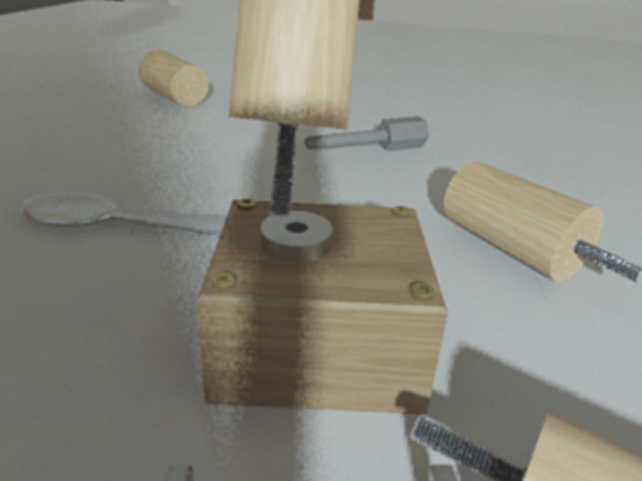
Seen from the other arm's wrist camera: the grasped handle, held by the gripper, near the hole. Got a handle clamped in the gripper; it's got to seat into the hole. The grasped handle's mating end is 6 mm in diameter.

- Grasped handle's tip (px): (279, 214)
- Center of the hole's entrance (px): (296, 227)
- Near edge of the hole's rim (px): (296, 233)
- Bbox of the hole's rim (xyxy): [284, 221, 308, 233]
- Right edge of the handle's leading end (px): (290, 215)
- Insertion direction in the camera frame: [-0.04, 0.87, 0.48]
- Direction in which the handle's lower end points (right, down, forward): [-0.10, 0.98, 0.18]
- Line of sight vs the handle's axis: 80°
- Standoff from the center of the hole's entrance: 5.6 mm
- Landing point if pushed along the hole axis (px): (279, 232)
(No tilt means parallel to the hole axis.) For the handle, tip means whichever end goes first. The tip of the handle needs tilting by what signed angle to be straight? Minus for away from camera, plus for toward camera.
-18°
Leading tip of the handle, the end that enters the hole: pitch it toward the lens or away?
Away
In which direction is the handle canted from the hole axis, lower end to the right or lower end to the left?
Left
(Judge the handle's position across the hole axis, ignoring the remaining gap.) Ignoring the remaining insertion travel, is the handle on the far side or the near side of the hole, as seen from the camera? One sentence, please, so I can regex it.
It is on the near side.
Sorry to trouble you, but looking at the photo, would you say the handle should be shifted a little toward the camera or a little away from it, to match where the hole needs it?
away
